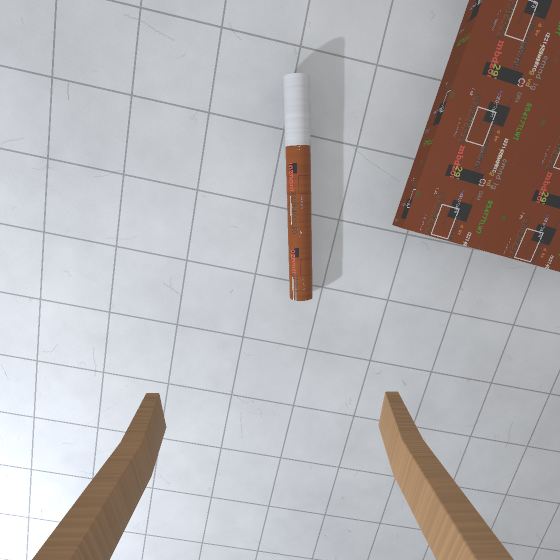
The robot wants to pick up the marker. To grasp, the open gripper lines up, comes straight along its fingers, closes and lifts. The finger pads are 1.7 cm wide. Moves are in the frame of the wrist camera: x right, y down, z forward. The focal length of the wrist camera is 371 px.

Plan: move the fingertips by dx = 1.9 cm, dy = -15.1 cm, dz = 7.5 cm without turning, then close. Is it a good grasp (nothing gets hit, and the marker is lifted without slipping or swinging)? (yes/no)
no
